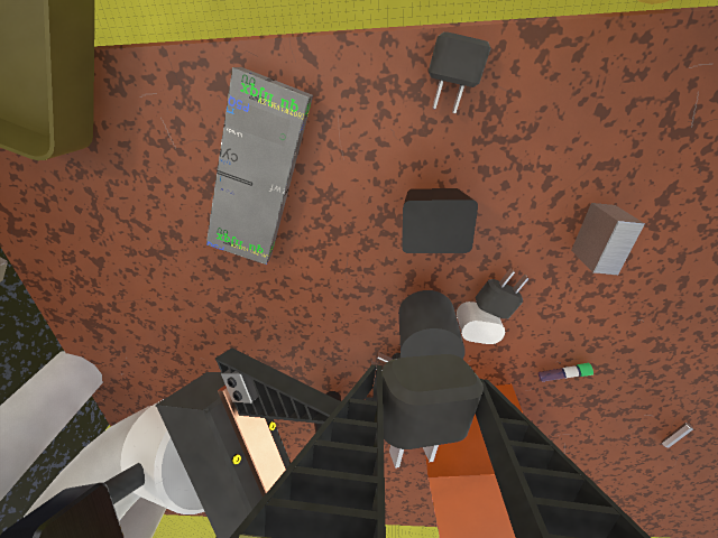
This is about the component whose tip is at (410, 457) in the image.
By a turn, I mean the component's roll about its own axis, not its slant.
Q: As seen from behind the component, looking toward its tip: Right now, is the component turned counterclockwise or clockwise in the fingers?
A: Counterclockwise
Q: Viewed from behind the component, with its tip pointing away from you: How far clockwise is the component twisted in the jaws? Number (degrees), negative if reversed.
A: -17.8
